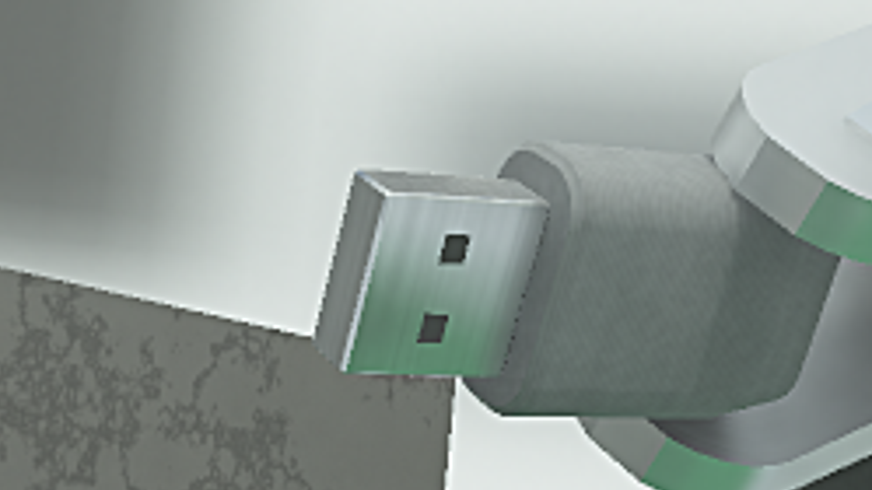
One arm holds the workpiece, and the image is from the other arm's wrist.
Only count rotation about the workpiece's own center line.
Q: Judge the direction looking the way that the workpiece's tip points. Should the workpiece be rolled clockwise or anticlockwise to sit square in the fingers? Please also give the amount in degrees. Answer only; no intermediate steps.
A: anticlockwise, 17°

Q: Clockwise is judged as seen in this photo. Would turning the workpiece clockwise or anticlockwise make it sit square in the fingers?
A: clockwise

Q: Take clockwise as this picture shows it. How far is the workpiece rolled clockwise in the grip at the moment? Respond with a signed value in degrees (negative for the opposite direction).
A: -17

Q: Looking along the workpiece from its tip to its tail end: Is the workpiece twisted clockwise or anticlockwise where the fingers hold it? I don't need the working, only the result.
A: anticlockwise
